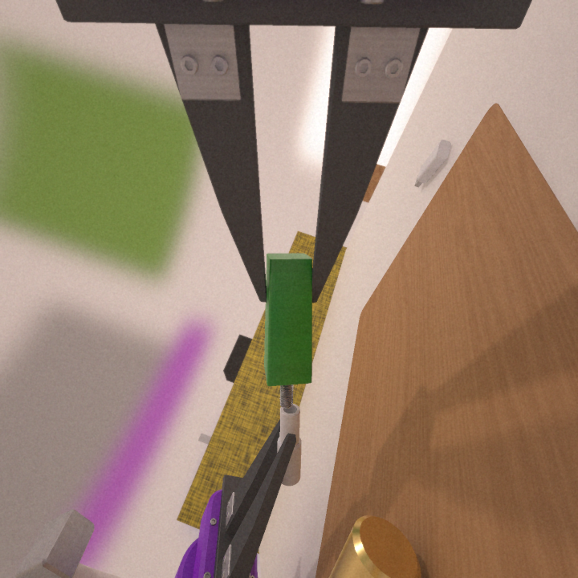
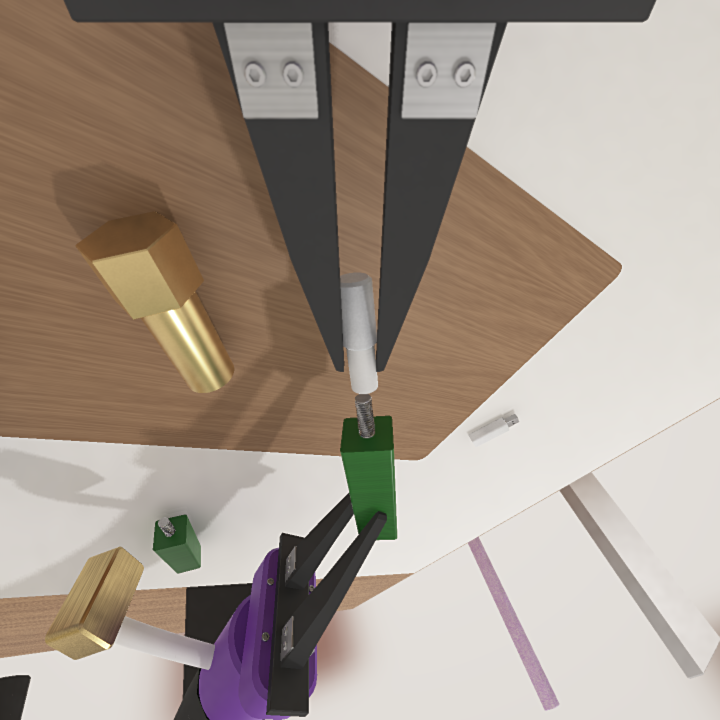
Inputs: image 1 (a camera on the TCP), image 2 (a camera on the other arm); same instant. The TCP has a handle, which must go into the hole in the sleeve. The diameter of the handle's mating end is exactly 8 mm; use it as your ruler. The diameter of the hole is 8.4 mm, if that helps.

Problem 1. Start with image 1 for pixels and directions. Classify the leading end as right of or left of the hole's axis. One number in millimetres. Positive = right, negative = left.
-2
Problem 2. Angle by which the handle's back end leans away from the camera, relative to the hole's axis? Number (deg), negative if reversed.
0
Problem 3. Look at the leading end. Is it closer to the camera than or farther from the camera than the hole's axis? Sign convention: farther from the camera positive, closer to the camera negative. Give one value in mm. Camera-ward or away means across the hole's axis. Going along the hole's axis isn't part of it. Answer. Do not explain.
-2
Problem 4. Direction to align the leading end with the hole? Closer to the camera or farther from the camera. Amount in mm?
2 mm farther
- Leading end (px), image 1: x=286, y=404
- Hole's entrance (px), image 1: x=290, y=409
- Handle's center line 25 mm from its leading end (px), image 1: x=286, y=367
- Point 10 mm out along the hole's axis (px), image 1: x=290, y=394
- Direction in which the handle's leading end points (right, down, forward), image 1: [-0.01, 0.97, 0.25]
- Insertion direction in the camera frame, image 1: [-0.01, 0.97, 0.25]
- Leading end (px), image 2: x=362, y=397
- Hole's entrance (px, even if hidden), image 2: x=364, y=386
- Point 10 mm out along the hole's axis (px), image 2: x=366, y=404
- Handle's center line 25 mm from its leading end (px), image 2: x=367, y=438
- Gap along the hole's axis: 4 mm
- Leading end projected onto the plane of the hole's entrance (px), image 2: x=362, y=390
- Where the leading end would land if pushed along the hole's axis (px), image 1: x=286, y=410
